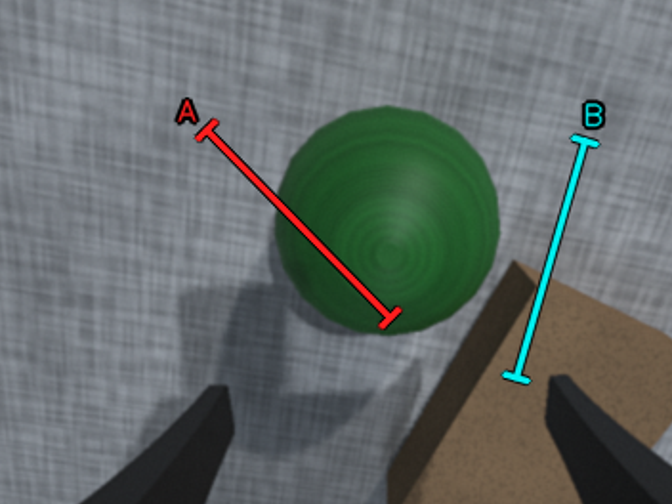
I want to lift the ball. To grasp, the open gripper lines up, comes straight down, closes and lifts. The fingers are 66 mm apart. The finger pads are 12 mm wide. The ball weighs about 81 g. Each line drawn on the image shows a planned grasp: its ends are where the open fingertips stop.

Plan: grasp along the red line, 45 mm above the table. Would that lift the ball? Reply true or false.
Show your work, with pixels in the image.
Open fingertips: [206, 130] and [390, 317]
Way in: a finger hits the ball at [404, 323].
Answer: false
